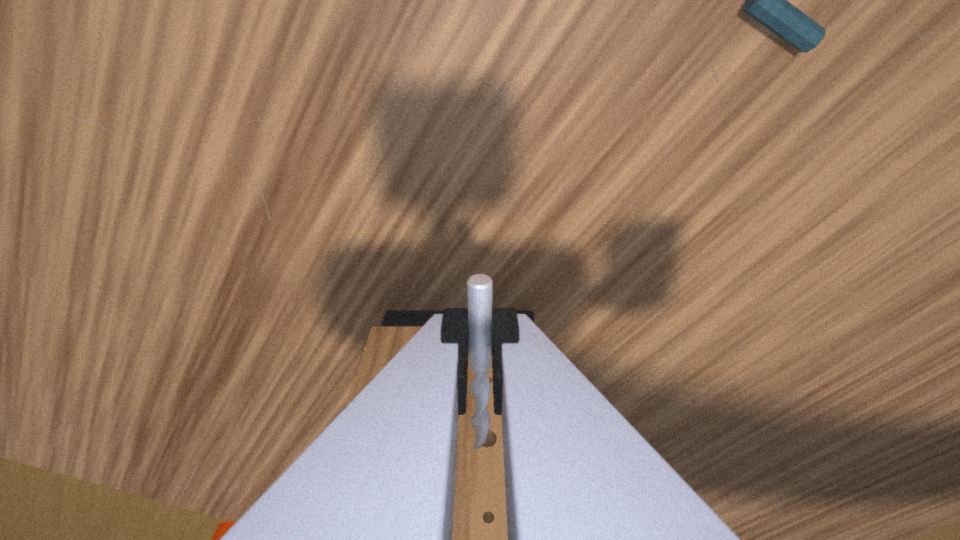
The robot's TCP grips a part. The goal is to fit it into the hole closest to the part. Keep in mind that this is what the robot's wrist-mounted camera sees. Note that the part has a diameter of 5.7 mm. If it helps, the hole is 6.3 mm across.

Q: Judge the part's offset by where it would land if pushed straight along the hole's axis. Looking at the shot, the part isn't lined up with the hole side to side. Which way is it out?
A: Left
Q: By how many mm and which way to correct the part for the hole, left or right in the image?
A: 2.2 mm right
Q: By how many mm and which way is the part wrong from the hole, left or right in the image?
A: 2.2 mm left
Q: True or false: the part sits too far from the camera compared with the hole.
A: False
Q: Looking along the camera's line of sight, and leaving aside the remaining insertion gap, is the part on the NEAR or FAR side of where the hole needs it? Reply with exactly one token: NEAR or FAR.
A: NEAR
